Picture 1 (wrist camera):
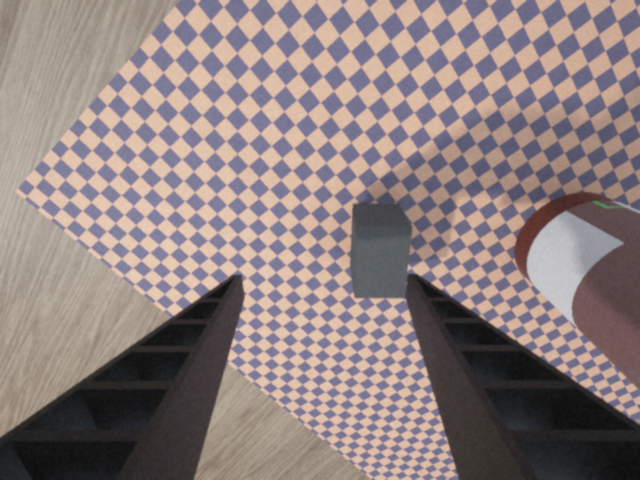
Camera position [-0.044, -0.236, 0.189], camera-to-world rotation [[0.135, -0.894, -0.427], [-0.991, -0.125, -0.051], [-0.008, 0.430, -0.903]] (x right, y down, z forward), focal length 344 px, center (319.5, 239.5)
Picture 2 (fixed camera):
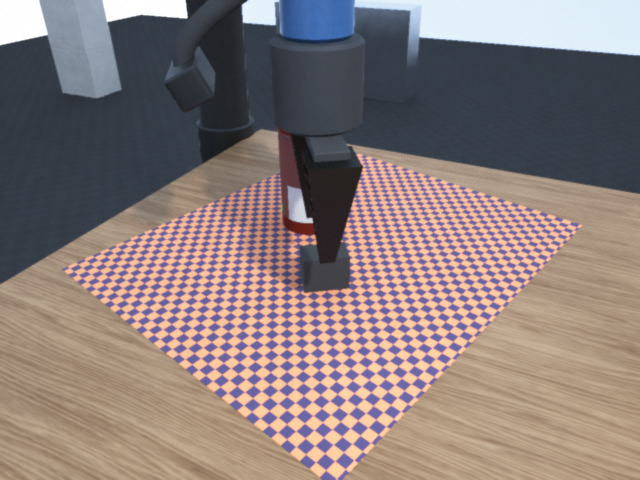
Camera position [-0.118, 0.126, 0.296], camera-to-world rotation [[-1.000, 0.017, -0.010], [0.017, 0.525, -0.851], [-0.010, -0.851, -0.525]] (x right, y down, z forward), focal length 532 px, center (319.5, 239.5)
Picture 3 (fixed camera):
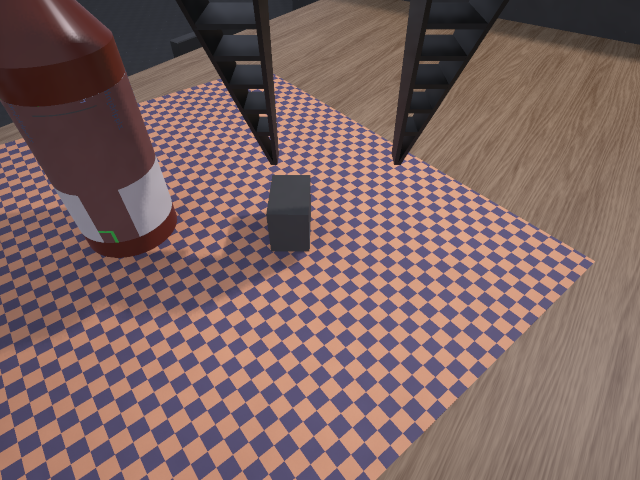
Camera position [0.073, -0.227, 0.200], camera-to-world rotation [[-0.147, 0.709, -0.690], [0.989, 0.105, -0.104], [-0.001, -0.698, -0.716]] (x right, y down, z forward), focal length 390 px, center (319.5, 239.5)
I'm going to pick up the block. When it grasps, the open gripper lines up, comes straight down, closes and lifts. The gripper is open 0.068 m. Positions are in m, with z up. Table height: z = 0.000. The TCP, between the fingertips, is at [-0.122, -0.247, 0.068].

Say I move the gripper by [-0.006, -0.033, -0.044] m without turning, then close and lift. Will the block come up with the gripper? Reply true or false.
true

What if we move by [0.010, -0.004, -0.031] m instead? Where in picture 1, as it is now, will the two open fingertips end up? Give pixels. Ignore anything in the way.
[265, 234] and [405, 233]

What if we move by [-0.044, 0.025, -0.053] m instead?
[217, 294] and [329, 293]

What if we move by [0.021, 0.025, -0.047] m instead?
[216, 195] and [348, 194]

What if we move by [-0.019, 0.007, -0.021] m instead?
[237, 292] and [374, 291]

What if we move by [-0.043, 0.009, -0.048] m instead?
[242, 300] and [356, 299]

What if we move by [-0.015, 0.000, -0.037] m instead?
[256, 271] and [384, 270]

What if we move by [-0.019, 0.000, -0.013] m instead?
[247, 303] and [390, 302]

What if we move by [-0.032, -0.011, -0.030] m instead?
[273, 308] and [400, 307]
